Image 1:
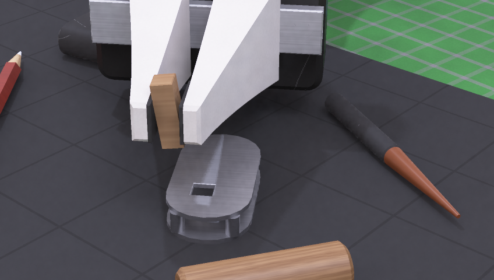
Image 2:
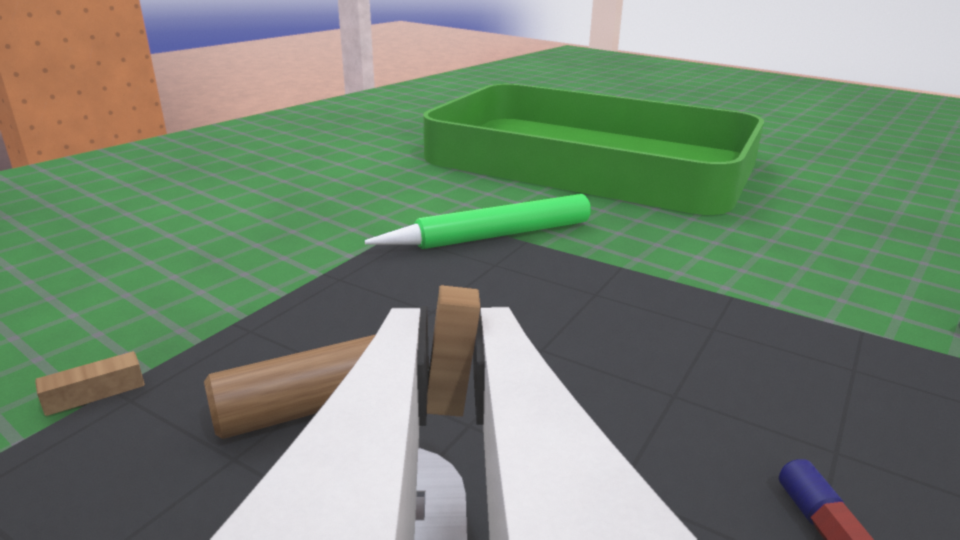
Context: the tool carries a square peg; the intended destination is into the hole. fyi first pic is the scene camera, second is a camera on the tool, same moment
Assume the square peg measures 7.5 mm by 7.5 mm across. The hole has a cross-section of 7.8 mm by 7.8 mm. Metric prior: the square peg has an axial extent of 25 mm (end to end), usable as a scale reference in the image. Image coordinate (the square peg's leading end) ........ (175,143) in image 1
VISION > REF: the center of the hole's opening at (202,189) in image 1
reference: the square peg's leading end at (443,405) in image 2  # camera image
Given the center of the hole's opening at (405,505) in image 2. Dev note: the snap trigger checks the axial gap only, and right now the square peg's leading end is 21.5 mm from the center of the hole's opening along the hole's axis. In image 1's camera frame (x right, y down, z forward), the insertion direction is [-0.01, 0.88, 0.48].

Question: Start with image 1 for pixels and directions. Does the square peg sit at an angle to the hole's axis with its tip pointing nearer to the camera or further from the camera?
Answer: further
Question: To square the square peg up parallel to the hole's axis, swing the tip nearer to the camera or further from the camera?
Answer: nearer
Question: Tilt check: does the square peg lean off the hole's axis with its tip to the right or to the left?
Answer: right
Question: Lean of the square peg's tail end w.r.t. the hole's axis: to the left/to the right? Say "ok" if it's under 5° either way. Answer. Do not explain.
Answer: left
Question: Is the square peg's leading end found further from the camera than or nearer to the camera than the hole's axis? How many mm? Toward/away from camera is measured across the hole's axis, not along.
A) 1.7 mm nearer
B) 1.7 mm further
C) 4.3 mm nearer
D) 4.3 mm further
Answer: C
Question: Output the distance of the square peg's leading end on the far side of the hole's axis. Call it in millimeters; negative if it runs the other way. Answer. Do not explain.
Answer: -4.3
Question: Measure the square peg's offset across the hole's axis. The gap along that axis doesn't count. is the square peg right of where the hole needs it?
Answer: no
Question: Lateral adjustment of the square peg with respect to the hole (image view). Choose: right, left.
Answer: Right
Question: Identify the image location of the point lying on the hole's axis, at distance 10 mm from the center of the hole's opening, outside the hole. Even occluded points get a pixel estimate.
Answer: (202,165)
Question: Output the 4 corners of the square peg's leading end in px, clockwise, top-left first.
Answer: (166,137), (187,136), (184,148), (162,149)
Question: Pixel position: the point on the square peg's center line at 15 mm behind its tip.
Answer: (167,104)
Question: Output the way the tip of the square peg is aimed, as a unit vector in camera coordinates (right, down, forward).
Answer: [0.13, 0.84, 0.52]
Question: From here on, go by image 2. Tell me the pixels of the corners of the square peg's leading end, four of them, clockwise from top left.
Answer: (425,392), (462,396), (462,417), (424,414)
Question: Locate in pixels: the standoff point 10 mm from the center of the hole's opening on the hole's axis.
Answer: (403,469)
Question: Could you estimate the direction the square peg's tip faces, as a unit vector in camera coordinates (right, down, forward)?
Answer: [-0.14, 0.91, 0.39]
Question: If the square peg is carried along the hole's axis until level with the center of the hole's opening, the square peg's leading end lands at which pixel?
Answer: (445,483)
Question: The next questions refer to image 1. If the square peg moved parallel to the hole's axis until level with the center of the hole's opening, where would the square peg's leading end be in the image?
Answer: (177,196)
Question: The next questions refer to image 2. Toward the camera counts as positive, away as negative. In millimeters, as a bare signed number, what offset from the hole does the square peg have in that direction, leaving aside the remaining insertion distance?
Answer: -5.5
